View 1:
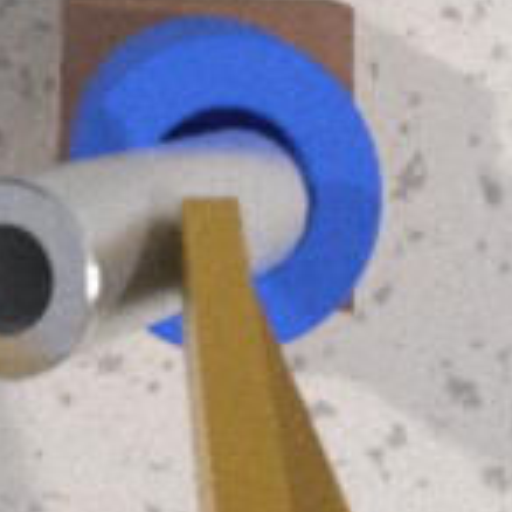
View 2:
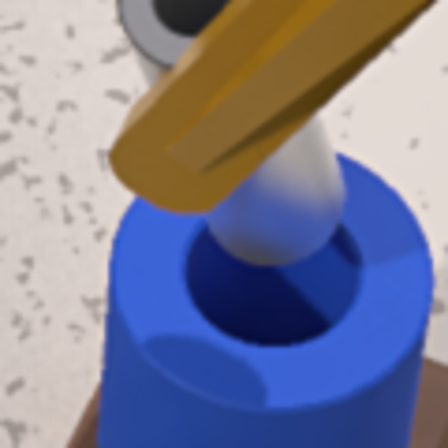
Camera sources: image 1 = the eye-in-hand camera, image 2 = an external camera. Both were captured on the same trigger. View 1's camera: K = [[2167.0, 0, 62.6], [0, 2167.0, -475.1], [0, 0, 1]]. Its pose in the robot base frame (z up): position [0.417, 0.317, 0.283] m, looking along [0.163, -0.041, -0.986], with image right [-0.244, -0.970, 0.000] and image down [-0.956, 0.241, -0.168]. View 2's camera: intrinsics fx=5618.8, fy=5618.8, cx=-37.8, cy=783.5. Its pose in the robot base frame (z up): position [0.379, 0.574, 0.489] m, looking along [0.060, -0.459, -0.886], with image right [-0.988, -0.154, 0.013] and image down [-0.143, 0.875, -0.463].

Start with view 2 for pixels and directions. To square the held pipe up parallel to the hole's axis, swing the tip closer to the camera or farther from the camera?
Closer
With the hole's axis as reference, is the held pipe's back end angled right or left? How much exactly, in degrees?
8° left
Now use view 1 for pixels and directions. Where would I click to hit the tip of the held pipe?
[237, 203]
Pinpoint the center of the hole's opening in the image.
[227, 192]
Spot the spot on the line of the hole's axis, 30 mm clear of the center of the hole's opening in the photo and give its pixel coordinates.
[256, 246]
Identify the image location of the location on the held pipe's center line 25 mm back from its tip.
[148, 232]
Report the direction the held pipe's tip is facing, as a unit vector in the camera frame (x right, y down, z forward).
[0.34, 0.20, 0.92]
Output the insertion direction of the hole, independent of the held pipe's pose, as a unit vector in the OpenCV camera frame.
[0.00, 0.17, 0.99]
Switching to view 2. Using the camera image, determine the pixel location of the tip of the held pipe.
[273, 196]
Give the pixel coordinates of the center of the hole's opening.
[271, 271]
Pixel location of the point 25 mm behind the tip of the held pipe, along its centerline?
[240, 110]
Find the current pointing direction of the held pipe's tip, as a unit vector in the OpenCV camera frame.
[0.16, 0.18, 0.97]
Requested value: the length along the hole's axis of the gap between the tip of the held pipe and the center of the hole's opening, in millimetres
11.1
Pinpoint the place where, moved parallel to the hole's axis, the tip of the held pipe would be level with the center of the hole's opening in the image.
[265, 268]
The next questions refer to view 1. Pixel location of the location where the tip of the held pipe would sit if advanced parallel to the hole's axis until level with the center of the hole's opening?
[227, 186]
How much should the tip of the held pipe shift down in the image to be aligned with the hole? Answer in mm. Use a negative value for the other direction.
+0.6
